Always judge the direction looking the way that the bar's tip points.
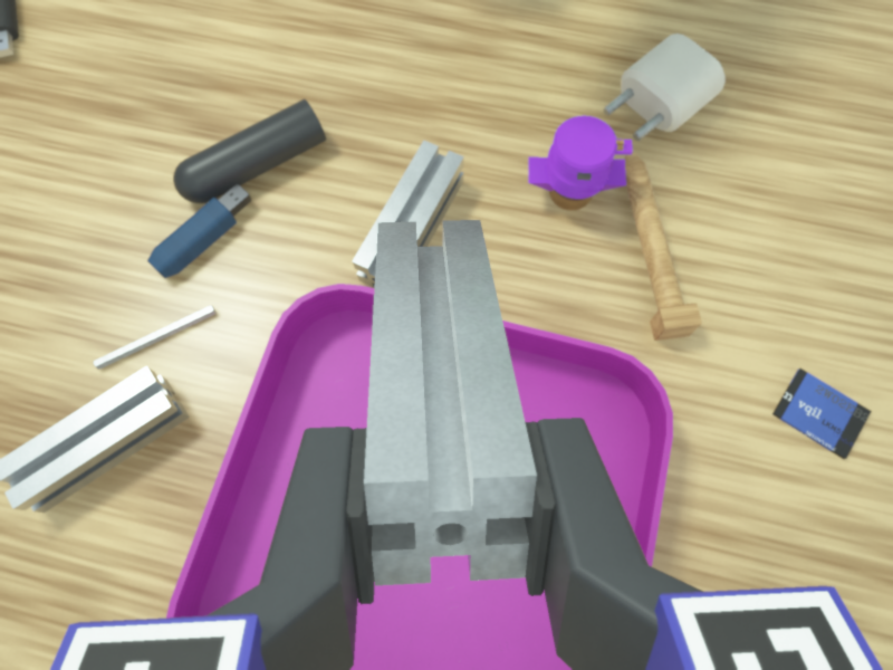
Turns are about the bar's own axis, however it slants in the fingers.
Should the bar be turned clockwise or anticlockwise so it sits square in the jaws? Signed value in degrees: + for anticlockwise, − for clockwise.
0
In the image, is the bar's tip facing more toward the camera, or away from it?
Away
